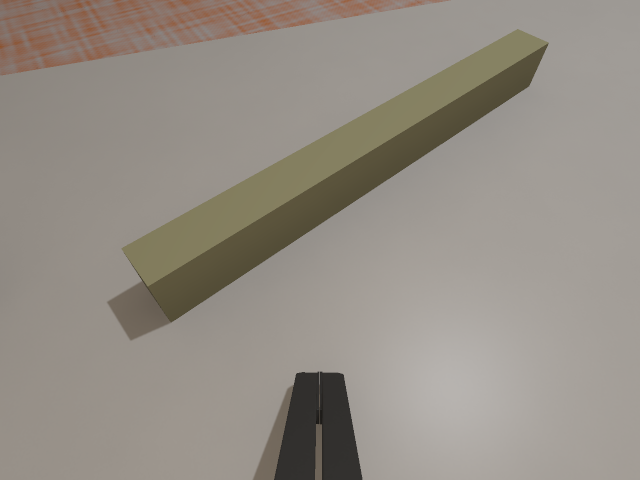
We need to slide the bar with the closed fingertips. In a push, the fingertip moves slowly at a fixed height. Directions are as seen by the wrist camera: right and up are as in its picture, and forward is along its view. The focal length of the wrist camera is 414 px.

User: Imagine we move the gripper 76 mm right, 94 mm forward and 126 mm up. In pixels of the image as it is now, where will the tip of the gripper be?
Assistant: [457, 91]

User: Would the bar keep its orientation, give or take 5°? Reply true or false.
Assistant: false
